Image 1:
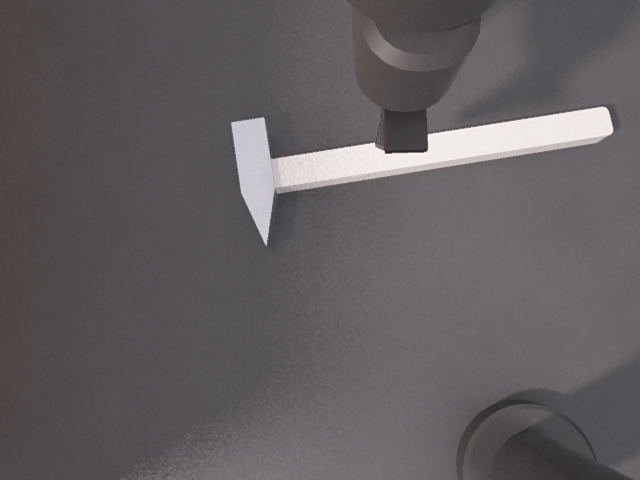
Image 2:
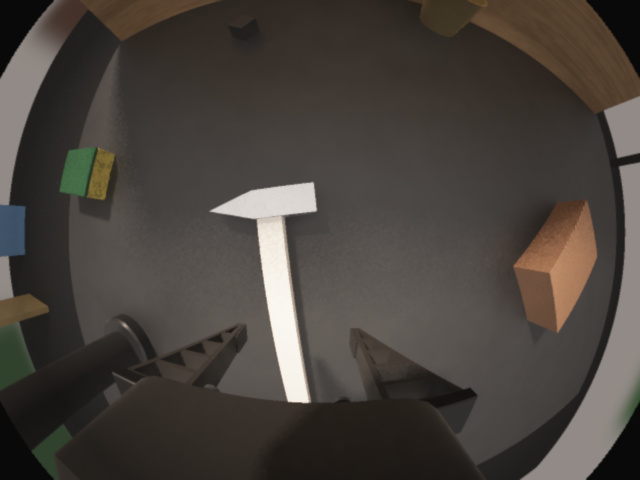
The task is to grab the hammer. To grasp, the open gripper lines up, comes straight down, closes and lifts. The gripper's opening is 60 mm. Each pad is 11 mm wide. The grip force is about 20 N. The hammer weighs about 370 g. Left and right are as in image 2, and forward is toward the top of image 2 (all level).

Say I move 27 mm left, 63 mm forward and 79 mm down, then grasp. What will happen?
It's held firmly, and lifts cleanly.

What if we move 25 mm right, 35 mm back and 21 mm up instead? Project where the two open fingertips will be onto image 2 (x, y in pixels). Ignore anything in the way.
[288, 402] and [394, 398]

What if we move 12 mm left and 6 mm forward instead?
[227, 321] and [328, 327]

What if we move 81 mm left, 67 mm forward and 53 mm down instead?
[178, 224] and [238, 224]

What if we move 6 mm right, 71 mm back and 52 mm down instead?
[278, 376] and [344, 378]

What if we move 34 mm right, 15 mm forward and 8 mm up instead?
[303, 315] and [412, 312]

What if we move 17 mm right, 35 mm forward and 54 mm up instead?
[240, 306] and [427, 307]

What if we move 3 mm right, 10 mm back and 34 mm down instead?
[265, 325] and [346, 328]

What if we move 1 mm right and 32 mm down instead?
[261, 313] and [344, 316]
